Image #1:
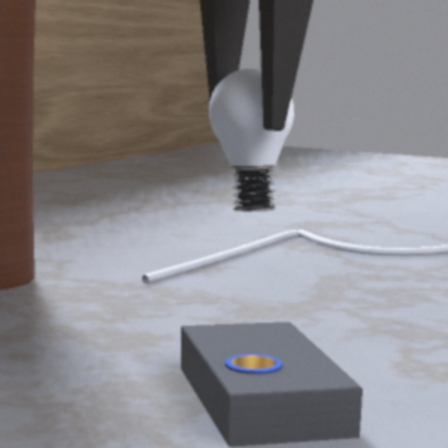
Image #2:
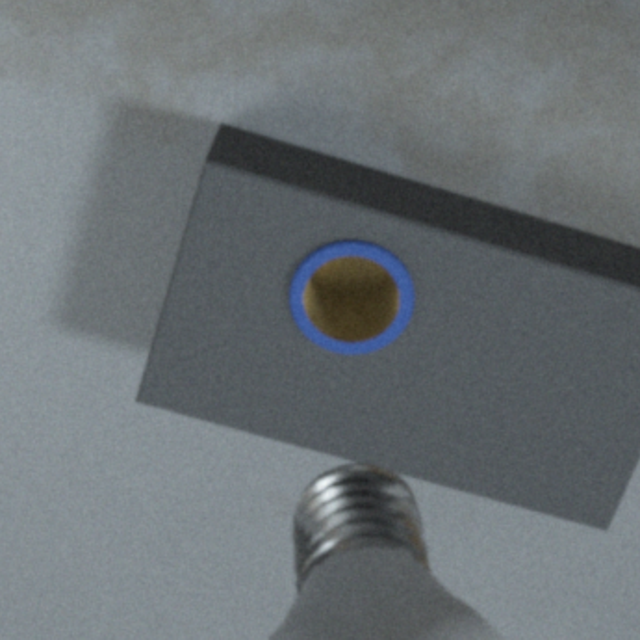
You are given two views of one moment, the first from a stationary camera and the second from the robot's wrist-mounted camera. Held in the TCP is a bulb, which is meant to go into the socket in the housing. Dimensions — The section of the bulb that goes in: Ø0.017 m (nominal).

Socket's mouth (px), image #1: (254, 362)
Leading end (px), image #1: (254, 210)
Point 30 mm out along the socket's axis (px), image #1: (256, 288)
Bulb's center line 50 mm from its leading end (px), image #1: (250, 75)
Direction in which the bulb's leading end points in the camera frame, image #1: [0.03, 0.98, 0.20]
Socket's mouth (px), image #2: (351, 299)
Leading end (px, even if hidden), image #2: (355, 514)
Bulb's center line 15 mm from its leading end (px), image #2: (366, 596)
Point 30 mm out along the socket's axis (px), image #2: (346, 390)
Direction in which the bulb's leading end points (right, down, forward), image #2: [-0.11, -0.29, 0.95]
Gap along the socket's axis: 60.4 mm
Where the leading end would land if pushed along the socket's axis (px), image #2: (364, 297)
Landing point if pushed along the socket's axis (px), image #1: (249, 360)

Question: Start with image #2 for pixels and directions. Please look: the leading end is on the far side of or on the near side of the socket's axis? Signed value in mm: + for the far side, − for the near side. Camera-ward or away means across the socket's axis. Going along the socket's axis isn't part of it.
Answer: -0.7

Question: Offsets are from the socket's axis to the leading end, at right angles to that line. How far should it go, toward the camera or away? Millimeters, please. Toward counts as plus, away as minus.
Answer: -0.7 mm

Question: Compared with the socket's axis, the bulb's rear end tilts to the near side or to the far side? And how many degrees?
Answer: 0°

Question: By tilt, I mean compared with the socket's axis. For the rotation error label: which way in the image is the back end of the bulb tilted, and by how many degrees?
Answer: Right, 6°
